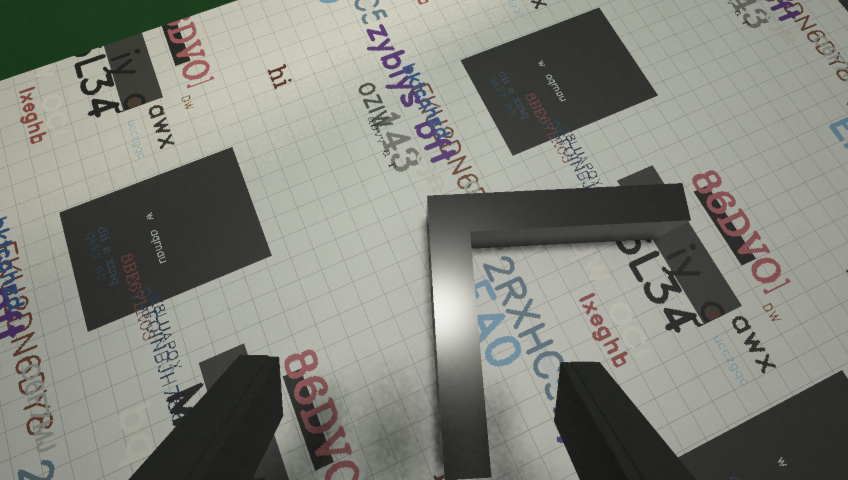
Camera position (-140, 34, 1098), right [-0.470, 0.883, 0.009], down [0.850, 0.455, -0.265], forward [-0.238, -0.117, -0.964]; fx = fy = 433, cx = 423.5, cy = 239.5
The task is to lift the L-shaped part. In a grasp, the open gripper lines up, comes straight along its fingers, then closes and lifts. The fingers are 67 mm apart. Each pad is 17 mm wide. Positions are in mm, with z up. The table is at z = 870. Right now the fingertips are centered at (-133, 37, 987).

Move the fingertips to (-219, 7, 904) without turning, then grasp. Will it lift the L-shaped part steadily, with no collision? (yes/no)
no

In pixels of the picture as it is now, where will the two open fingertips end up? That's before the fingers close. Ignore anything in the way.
(379, 179) and (517, 182)

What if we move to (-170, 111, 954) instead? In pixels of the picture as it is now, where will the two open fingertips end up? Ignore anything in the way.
(573, 387) and (785, 392)

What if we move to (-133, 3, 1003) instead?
(126, 312) and (434, 319)

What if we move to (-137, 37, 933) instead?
(333, 366) and (516, 370)

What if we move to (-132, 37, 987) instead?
(278, 391) and (554, 397)
